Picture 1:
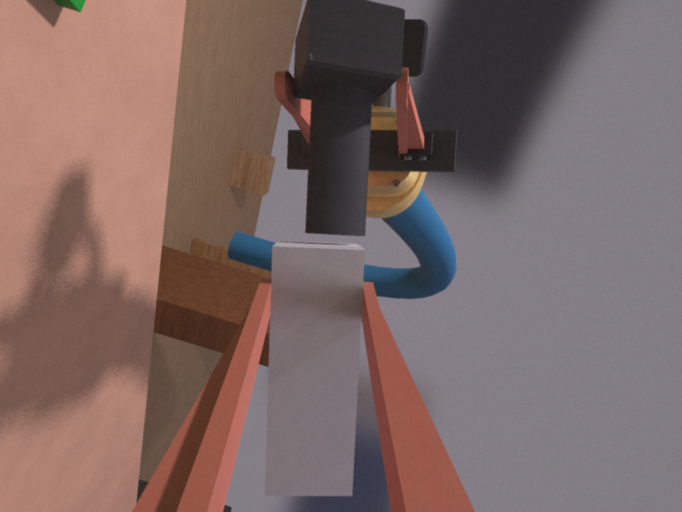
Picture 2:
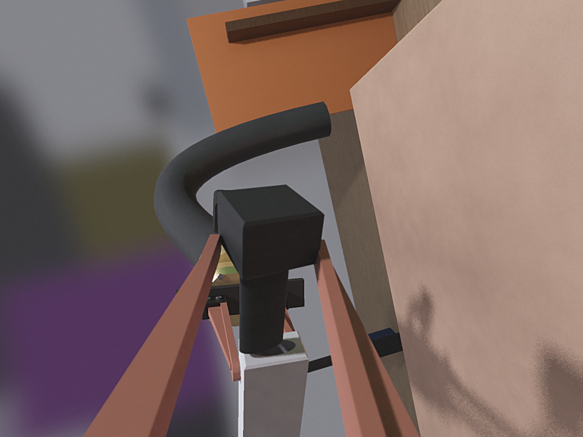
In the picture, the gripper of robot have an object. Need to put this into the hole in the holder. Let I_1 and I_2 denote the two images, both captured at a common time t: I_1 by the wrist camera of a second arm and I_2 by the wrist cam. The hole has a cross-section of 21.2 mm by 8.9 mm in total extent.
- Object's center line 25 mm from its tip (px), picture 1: (339, 160)
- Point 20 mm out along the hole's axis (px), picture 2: (275, 312)

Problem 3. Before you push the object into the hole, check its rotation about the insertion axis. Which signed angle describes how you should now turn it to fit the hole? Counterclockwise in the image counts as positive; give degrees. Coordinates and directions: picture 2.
-12°

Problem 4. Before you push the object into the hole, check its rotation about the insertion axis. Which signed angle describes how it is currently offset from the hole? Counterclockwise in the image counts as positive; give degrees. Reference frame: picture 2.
+12°

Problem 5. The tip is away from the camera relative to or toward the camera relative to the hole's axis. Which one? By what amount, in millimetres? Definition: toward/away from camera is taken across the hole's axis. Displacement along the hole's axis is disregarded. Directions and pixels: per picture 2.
1.2 mm toward

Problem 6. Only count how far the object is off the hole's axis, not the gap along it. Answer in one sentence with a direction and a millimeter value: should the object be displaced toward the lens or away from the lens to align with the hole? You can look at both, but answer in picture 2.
It should be displaced 1.2 mm away from the lens.
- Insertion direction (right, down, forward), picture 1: [-0.05, 1.00, 0.08]
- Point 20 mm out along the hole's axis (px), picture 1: (321, 183)
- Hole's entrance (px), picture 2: (273, 347)
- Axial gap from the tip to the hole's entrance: 3.2 mm
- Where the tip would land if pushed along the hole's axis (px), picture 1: (335, 244)
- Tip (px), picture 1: (335, 234)
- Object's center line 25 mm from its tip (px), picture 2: (263, 300)

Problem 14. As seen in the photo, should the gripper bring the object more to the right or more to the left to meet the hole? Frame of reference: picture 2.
It should bring it more to the right.

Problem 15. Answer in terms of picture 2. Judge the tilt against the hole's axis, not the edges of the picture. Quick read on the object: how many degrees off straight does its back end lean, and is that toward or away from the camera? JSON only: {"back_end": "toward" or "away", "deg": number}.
{"back_end": "toward", "deg": 2}

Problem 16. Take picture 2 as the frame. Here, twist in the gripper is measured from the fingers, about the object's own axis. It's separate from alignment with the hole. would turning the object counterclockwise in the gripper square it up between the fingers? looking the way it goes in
no

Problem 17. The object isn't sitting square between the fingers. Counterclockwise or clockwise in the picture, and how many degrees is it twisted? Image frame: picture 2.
Counterclockwise, 24°
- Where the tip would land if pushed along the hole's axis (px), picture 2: (261, 349)
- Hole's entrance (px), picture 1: (319, 243)
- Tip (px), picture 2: (261, 343)

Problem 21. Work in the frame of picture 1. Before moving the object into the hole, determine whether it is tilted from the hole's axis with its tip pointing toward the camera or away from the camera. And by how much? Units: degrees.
2° toward
